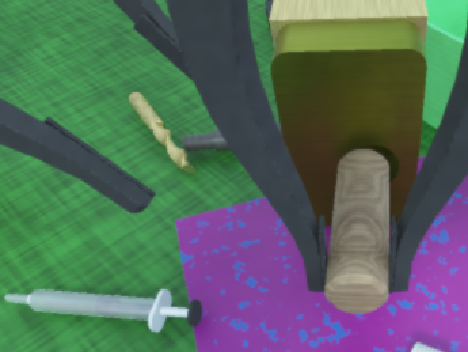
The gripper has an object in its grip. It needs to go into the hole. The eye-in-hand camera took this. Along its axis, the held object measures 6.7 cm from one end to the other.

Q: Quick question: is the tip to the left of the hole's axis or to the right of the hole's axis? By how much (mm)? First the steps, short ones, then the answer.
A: Tip at (363, 167), hole at (372, 167)
Gap along the axis ≈ 3.9 mm
Pushed straight in, it lands at (363, 161)
Its miss has a component of 8.3 px to the left
Scale that way ≈ 2.38 px/mm
Offset = 8.3 / 2.38 = 3.5 mm
=> left, 3.5 mm

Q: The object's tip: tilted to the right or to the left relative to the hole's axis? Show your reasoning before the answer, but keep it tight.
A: Tip at (363, 167)
50 mm back along its center line: (358, 259)
If it were straight, that would be at (364, 262)
The difference has a component of 6.1 px to the left
At about 2.85 px/mm, that's 6.1 / 2.85 = 2.1 mm
Its rear end leans asin(2.1 / 50) = 2° that way, so its tip points to the right
=> right

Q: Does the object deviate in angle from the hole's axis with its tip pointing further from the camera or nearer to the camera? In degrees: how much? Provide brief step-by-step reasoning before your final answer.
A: If it were straight, the object would be seen about 40° from end-on
It's seen about 38° from end-on
Its rear end leans 40 - 38 = 2° nearer to the camera, so its tip points further from the camera
=> further, 2°

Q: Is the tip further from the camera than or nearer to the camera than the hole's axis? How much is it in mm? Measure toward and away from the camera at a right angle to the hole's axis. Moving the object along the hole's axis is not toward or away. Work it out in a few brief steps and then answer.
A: Tip at (363, 167), hole at (372, 167)
Gap along the axis ≈ 3.9 mm
Pushed straight in, it lands at (363, 161)
Its miss has a component of 6.5 px nearer to the camera
Scale that way ≈ 1.89 px/mm
Offset = 6.5 / 1.89 = 3.4 mm
=> nearer, 3.4 mm

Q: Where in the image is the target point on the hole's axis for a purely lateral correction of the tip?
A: (372, 174)
